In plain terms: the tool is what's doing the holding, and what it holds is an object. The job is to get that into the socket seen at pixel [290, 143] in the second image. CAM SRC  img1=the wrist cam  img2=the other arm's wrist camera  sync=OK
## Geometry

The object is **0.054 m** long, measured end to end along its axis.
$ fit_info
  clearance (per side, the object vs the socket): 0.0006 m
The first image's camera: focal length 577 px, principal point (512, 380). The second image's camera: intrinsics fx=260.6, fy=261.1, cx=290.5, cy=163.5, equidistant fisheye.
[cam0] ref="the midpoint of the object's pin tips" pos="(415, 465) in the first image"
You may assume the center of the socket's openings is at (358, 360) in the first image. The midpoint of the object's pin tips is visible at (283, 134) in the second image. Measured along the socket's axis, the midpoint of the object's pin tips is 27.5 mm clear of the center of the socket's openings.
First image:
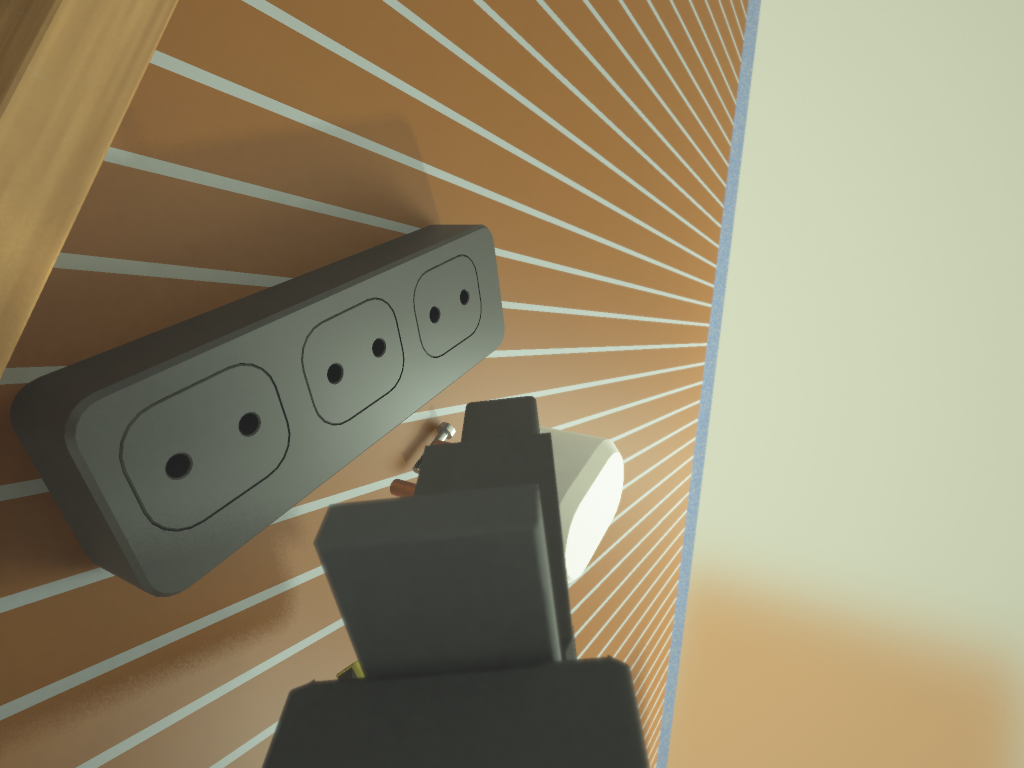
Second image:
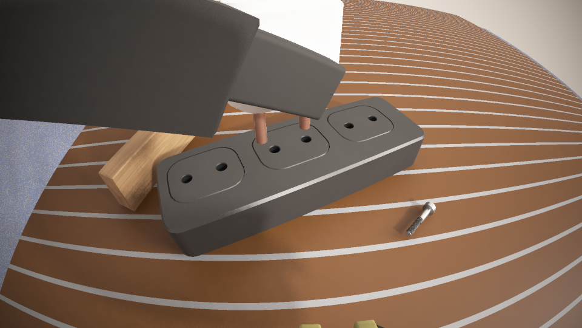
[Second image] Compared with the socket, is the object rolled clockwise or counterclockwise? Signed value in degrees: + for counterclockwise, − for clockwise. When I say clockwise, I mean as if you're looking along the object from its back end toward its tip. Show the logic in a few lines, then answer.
Across its tip, its midline runs from (256, 143) to (308, 126)
Matched to the socket, that would run from (256, 142) to (309, 126)
So it's rolled about 2° counterclockwise
So: 2

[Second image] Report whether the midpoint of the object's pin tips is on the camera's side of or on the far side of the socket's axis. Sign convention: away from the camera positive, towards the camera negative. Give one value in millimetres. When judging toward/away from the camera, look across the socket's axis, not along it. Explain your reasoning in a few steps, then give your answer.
The second image: tip at (283, 134), socket at (290, 143)
The first image: tip at (415, 465), socket at (358, 360)
Let g be the gap along the axis, d the offset away from the second image's camera, and s the offset to the right in the second image
s ≈ -3.1 mm
In the second image it looks 3.8 mm out along the axis: 0.76 g + 0.65 d + 0.01 s = 3.8
In the first image it looks 26.5 mm across the axis (down is positive): -1.0 d - 0.1 s = 26.5
Solving: g = 27.4 mm, d = -26.2 mm
So: -26.2

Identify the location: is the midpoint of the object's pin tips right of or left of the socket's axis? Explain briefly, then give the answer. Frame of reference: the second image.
Tip at (283, 134), socket at (290, 143)
Gap along the axis ≈ 27.5 mm
Pushed straight in, it lands at (285, 180)
Its miss has a component of 6.1 px left
Scale that way ≈ 1.97 px/mm
Offset = 6.1 / 1.97 = 3.1 mm
So: left

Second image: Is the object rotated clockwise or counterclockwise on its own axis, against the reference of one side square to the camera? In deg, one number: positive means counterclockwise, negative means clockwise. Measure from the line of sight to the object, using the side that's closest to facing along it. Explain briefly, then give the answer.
Across its tip, its midline runs from (256, 143) to (308, 126)
Square to the camera, that would run from (254, 135) to (312, 133)
So it's rolled about 25° counterclockwise
So: 25

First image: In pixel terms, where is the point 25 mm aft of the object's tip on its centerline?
(492, 485)

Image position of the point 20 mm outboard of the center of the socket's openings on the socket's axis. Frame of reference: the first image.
(410, 367)

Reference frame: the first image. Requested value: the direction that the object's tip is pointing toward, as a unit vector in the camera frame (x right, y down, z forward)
[-0.87, -0.13, 0.48]

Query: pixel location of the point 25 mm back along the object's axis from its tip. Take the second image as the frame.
(282, 77)

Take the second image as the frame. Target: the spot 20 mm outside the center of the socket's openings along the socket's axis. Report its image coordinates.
(290, 113)

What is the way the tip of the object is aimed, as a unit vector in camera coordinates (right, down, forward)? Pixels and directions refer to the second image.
[0.01, 0.71, 0.70]

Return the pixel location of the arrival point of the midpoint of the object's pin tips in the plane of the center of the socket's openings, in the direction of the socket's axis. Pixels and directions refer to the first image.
(343, 447)
